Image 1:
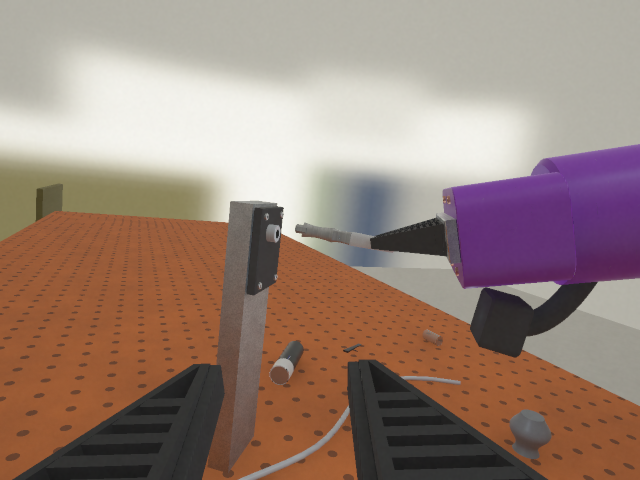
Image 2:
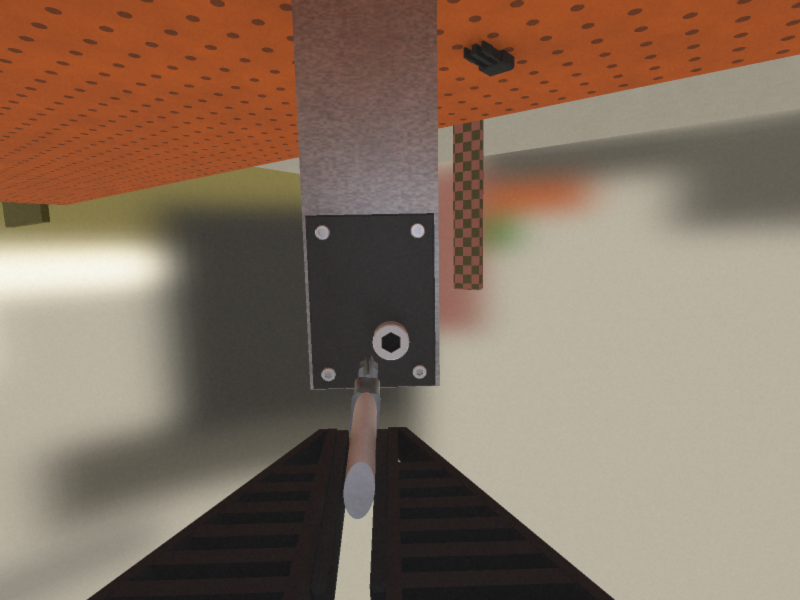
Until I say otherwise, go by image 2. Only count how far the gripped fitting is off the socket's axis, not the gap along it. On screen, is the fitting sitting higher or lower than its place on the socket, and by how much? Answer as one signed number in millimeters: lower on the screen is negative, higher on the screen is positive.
-5 mm
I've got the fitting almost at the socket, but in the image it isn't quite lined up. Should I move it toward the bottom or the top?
top
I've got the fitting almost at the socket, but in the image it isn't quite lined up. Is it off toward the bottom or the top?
bottom
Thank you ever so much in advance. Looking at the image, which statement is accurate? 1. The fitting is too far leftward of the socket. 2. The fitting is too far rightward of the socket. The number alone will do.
1
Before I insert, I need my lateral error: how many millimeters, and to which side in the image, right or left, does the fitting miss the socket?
7 mm, left
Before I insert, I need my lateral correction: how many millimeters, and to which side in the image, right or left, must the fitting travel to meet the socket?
7 mm, right
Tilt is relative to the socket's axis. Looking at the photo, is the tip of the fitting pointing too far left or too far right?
It's pointing too far left.
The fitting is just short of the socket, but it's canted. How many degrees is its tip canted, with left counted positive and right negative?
+1.5°
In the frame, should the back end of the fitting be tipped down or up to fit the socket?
down
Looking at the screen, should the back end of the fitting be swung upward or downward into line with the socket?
downward
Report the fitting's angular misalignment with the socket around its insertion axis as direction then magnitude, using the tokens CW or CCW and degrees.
CW 6.3
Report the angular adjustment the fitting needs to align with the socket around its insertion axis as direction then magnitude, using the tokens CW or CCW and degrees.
CCW 6.3
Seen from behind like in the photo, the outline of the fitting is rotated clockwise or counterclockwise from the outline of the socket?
clockwise
